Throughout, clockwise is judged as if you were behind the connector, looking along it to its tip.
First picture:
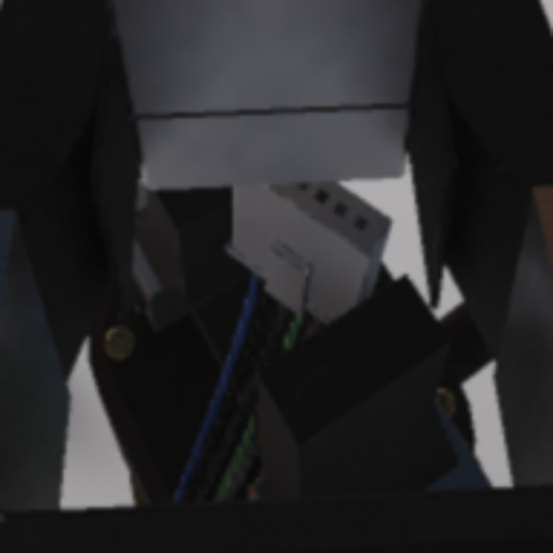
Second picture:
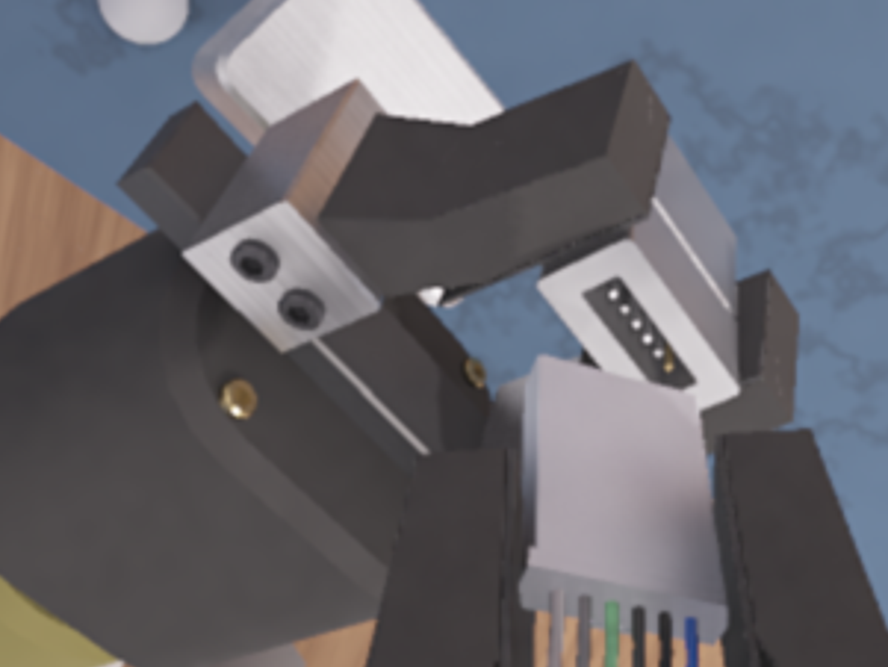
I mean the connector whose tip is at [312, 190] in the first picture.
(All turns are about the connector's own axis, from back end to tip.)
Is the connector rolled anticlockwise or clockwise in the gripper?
clockwise
